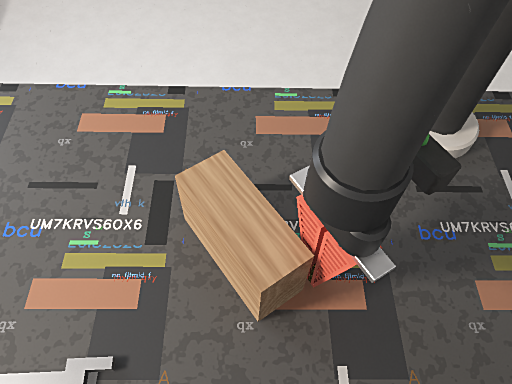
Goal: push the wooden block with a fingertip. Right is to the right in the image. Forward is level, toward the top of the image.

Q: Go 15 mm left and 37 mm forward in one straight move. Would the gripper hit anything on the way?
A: No
